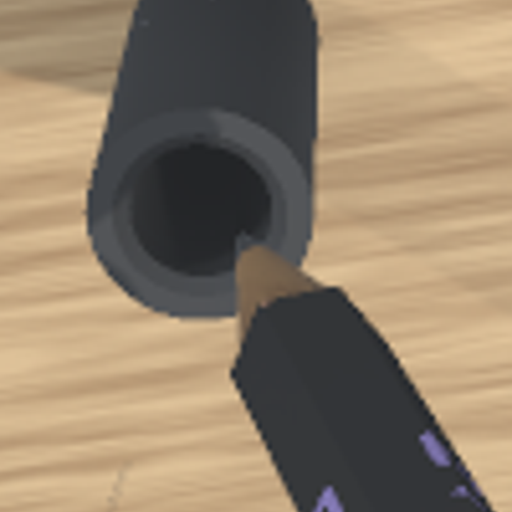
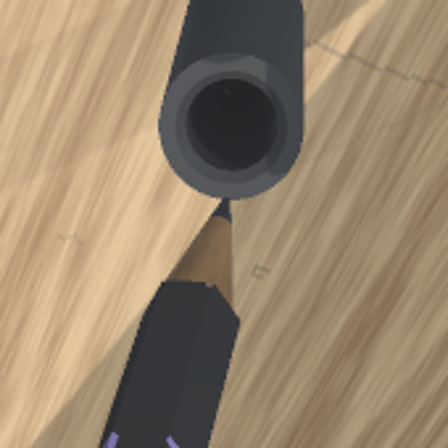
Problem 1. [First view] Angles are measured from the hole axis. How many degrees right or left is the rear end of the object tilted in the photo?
12.3° right.

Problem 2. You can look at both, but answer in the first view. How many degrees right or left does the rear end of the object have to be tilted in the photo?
12.3° left.

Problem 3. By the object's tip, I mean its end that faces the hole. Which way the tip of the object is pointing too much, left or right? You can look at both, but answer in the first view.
It points too much to the left.

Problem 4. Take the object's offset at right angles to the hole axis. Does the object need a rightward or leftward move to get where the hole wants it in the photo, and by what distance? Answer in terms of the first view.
Leftward, 3 mm

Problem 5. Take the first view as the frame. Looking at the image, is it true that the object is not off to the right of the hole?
No

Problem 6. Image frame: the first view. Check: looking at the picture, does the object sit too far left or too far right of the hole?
Too far right

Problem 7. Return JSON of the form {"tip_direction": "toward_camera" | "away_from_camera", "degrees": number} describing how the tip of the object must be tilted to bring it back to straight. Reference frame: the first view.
{"tip_direction": "toward_camera", "degrees": 2.2}

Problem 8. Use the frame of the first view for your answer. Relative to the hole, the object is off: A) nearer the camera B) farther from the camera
A

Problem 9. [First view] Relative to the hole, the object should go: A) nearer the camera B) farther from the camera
B
